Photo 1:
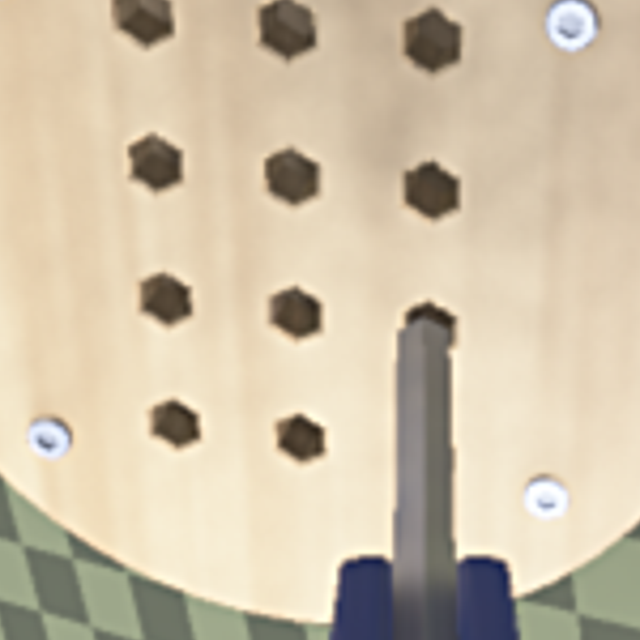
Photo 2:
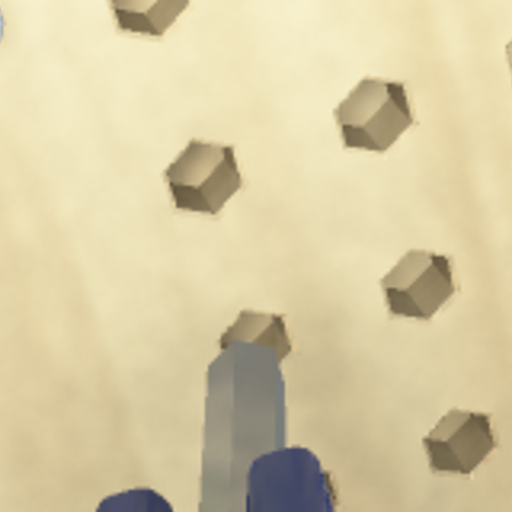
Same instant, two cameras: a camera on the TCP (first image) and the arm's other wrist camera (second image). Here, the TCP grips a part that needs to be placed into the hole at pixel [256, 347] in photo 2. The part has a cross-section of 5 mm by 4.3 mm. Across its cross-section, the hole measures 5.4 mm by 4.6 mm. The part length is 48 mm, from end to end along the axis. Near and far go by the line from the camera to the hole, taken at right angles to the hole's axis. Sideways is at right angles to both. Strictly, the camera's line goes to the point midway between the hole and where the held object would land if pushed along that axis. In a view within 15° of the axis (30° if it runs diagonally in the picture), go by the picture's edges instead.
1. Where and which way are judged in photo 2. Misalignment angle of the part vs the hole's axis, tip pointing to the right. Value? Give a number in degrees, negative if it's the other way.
10
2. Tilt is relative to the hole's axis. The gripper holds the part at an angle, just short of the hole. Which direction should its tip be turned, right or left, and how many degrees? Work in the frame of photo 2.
Left, 10 degrees
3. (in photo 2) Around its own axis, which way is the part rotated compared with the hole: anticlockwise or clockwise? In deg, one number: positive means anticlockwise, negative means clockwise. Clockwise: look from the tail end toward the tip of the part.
0
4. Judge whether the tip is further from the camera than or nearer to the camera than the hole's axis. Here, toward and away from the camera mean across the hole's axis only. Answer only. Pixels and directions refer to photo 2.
Nearer
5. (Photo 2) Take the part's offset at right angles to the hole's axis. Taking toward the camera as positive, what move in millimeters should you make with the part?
-6.4 mm
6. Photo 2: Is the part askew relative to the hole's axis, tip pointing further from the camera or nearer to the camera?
Further
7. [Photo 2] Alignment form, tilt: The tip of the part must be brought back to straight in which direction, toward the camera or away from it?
The tip must be brought back 9° toward the camera.
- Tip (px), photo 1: (423, 341)
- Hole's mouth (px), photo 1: (429, 192)
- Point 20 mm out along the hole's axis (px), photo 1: (376, 296)
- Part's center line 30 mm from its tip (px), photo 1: (424, 591)
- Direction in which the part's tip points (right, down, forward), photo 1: [-0.04, -0.66, 0.75]
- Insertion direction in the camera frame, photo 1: [0.17, -0.56, 0.81]
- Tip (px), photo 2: (246, 373)
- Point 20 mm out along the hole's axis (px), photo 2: (329, 471)
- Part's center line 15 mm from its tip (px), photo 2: (244, 469)
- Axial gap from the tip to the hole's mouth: 15.3 mm
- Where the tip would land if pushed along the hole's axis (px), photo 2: (196, 285)
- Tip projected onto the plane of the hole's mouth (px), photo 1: (459, 260)
